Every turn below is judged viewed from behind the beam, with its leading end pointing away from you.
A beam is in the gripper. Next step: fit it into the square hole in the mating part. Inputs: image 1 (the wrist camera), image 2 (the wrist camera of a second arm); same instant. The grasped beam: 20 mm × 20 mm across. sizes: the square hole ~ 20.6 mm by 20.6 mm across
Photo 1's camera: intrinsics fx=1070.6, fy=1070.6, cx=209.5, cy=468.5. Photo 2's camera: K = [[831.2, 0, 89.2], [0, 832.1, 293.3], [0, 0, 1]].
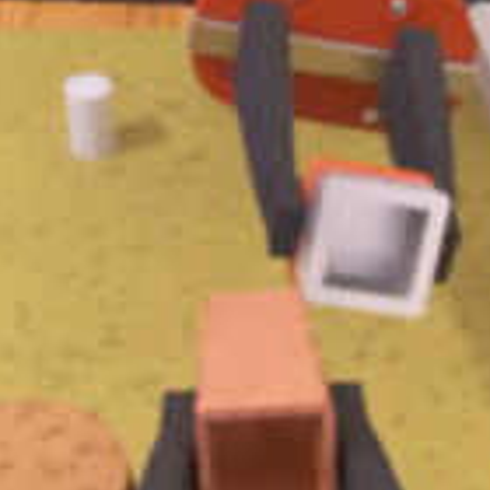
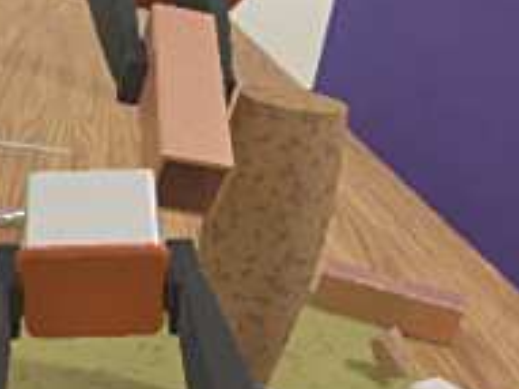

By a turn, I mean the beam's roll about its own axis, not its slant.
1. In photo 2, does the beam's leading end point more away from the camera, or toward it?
toward

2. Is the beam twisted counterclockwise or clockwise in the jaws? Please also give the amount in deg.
0°
